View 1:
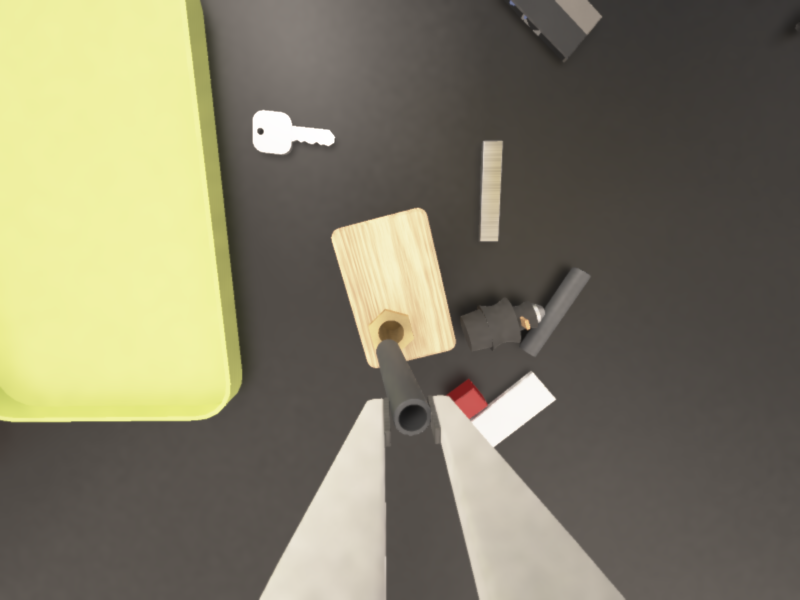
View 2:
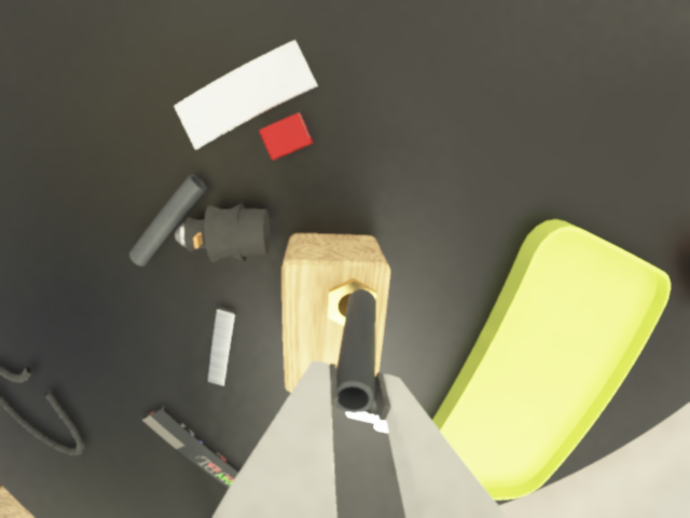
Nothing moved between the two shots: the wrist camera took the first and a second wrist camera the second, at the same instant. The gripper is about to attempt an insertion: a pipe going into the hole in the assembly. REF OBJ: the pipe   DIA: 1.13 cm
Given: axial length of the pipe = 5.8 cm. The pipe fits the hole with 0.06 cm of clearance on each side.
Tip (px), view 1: (388, 351)
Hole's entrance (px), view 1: (391, 332)
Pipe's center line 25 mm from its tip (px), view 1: (396, 372)
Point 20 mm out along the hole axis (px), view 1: (390, 347)
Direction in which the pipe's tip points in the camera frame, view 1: [-0.16, -0.17, 0.97]
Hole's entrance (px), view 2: (352, 306)
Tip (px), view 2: (361, 302)
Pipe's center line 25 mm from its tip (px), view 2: (359, 334)
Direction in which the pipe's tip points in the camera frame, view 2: [0.08, -0.33, 0.94]
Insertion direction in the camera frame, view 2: [-0.07, -0.35, 0.94]
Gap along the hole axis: 8 mm
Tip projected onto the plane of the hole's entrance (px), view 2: (359, 293)
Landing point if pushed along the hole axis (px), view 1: (388, 345)

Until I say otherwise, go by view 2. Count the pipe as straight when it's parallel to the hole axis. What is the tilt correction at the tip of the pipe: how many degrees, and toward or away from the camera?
2.4° toward the camera

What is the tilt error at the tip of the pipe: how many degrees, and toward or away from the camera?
2.4° away from the camera

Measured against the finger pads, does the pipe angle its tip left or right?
Right

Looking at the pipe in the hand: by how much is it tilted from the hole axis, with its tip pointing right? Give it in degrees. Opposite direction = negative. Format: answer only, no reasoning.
8.1

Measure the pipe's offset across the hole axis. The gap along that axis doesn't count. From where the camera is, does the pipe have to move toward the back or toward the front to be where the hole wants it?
back

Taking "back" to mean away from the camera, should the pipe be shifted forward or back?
back
